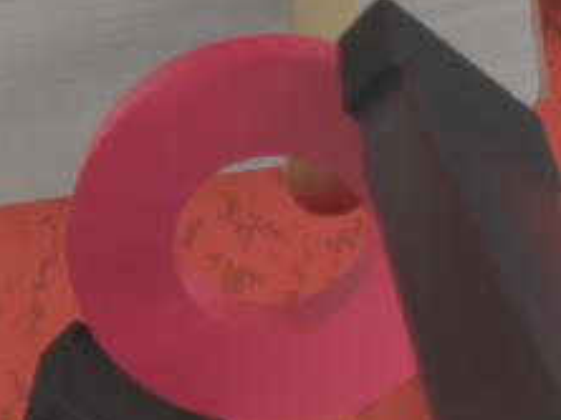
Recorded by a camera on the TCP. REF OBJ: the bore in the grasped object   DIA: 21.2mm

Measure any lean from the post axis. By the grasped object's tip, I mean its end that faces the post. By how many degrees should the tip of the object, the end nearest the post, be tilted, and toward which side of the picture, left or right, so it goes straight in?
3° to the right
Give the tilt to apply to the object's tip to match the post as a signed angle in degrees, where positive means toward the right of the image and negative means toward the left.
+3°
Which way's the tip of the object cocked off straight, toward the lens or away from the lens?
Away
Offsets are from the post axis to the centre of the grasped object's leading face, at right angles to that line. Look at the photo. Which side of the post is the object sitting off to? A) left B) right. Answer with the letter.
A
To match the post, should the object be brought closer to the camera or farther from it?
Farther
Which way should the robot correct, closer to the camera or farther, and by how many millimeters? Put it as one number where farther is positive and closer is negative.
+0.7 mm
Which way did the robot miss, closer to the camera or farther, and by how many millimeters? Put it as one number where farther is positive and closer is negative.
-0.7 mm
